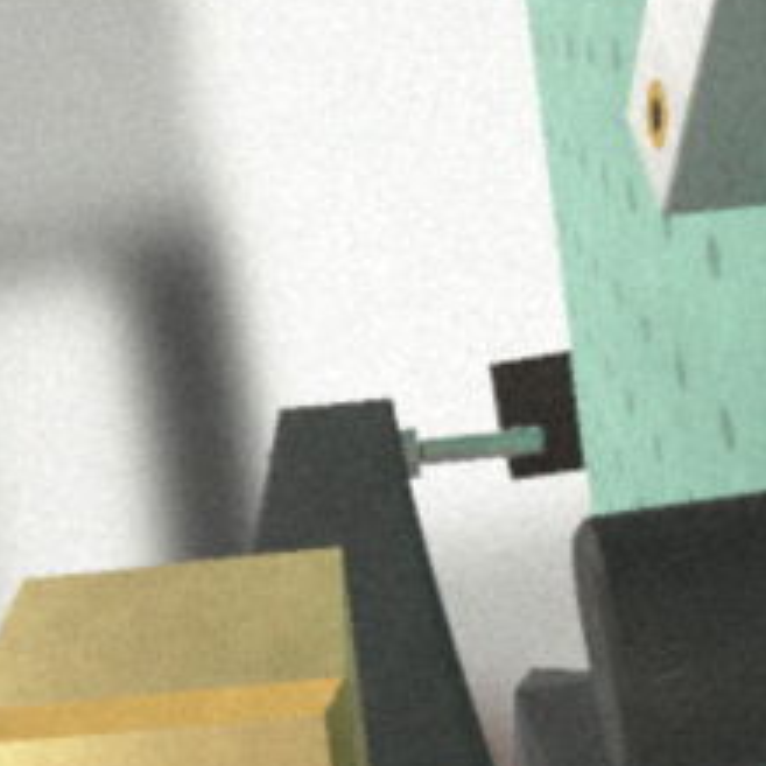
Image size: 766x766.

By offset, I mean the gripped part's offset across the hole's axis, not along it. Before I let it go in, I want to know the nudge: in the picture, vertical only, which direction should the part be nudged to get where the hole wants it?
Up
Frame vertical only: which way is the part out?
Toward the bottom
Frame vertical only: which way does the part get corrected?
Toward the top
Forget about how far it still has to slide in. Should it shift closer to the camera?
Yes
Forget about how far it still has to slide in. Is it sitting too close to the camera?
No
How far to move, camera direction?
6.0 mm toward the camera.
